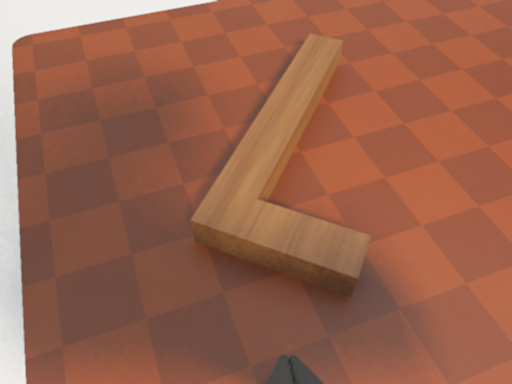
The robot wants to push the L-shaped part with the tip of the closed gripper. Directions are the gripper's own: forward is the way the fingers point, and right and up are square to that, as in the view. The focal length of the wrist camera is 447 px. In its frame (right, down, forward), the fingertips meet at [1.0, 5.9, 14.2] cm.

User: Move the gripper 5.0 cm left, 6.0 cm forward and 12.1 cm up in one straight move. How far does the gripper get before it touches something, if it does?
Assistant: All the way

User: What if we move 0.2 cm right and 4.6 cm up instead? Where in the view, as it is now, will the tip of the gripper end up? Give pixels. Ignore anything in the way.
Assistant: [293, 233]
